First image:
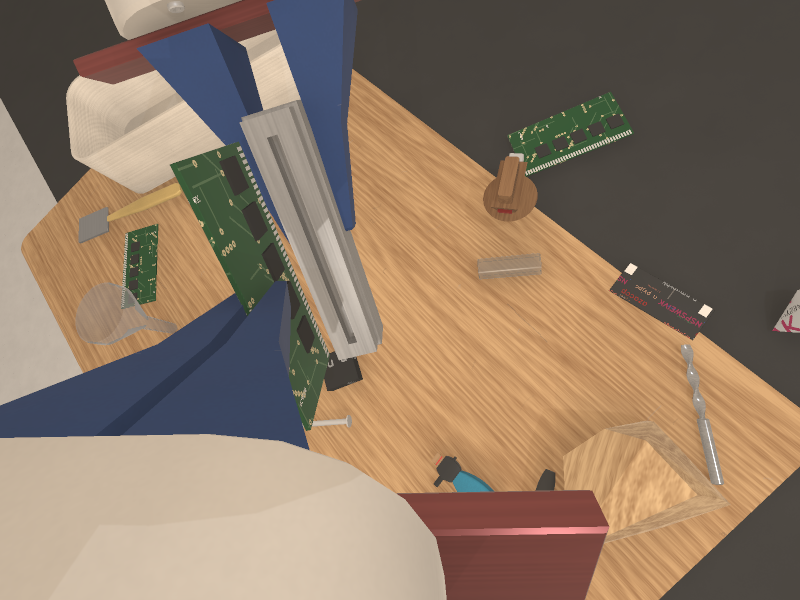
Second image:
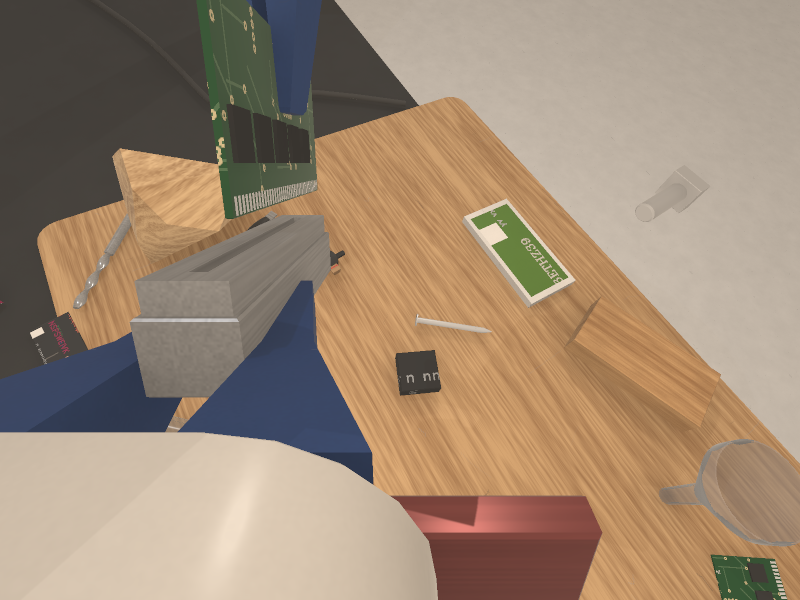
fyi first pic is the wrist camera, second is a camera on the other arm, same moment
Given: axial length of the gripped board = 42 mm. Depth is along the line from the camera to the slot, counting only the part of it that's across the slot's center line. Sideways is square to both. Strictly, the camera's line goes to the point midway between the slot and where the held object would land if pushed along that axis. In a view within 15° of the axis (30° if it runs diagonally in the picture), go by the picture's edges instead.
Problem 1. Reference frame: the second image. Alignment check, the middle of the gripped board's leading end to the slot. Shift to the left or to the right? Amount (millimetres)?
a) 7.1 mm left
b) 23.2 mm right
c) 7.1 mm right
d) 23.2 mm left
a
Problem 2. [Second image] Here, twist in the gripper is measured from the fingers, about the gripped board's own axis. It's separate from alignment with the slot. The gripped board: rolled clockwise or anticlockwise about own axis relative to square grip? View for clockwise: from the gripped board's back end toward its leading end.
anticlockwise
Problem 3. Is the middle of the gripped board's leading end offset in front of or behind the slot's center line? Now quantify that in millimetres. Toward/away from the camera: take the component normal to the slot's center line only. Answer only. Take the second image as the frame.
in front, 4.9 mm
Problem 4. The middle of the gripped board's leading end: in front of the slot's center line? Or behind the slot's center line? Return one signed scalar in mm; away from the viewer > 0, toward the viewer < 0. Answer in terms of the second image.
-4.9
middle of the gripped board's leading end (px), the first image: (288, 261)
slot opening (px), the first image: (317, 252)
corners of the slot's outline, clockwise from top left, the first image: (266, 137), (277, 134), (357, 342), (348, 344)
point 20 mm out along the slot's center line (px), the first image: (307, 273)
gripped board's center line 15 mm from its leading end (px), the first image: (277, 279)
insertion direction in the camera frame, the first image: [0.00, -0.46, 0.89]
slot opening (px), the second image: (265, 235)
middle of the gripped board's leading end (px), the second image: (287, 199)
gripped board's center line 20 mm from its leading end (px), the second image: (280, 123)
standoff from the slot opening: 10.6 mm
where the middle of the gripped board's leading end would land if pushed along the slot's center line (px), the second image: (290, 237)
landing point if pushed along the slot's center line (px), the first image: (294, 251)
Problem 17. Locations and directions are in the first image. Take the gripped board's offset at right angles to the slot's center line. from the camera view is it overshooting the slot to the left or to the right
to the left
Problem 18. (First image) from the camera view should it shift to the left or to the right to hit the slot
to the right
